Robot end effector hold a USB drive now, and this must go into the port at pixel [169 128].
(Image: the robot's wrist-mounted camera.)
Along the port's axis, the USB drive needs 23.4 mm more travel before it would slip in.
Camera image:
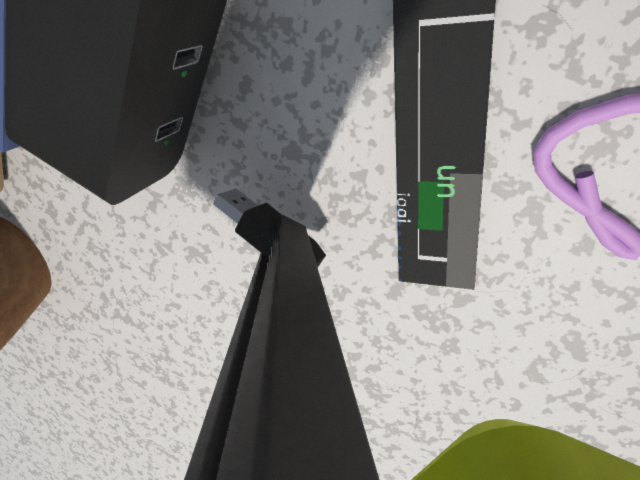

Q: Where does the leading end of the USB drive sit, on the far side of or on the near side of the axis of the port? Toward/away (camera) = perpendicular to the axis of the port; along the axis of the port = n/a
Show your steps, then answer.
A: Tip at (224, 195), port at (169, 128)
Gap along the axis ≈ 23.4 mm
Pushed straight in, it lands at (169, 160)
Its miss has a component of 17.0 px to the far side
Scale that way ≈ 1.28 px/mm
Offset = 17.0 / 1.28 = 13.3 mm
Final answer: far side
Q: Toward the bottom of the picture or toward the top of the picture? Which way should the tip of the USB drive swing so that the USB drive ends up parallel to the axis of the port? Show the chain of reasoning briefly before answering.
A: Tip at (224, 195)
20 mm back along its center line: (268, 230)
If it were straight, that would be at (272, 226)
The difference has a component of 5.4 px toward the bottom of the picture
At about 2.89 px/mm, that's 5.4 / 2.89 = 1.9 mm
Its back end leans asin(1.9 / 20) = 5° that way, so its tip points toward the top of the picture
Final answer: down
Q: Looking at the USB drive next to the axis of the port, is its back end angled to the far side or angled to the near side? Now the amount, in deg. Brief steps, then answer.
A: If it were straight, the USB drive would be seen about 74° from end-on
It's seen about 68° from end-on
Its back end leans 74 - 68 = 6° to the near side, so its tip points to the far side
Final answer: near side, 6°
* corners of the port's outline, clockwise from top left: (159, 127), (182, 117), (178, 129), (155, 140)
